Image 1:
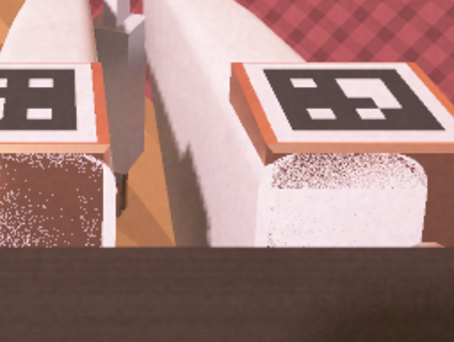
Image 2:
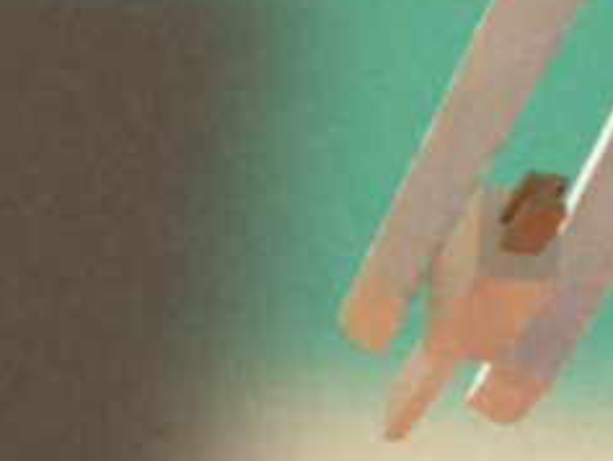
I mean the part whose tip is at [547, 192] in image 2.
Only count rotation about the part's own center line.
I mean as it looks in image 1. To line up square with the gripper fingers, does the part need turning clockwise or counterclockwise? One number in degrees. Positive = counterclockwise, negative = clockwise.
+25
